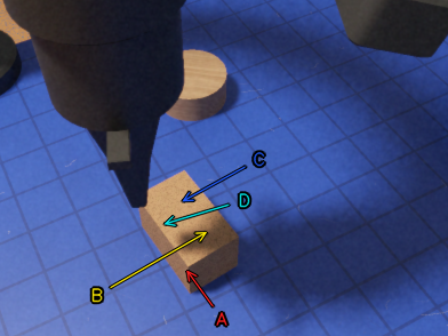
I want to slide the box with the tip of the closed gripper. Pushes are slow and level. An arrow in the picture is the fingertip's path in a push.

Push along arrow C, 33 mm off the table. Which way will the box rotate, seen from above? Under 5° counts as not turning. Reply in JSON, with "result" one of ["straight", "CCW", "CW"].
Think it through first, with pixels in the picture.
The push goes from (245, 166) to (183, 200).
In the picture, it goes mostly left.
The center of mass is at (187, 231). Projected to the push's height, it's at (186, 219).
The push's line passes above the center of mass.
Pushing left, above the center of mass, turns it counterclockwise.
Answer: {"result": "CCW"}
